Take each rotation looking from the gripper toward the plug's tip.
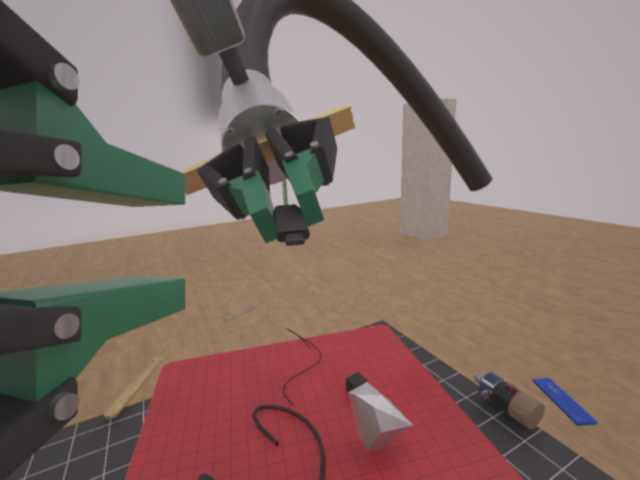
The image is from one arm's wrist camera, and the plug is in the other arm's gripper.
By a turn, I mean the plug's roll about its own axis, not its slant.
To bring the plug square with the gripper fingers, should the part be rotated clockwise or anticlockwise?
Clockwise

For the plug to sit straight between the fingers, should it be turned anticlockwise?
No
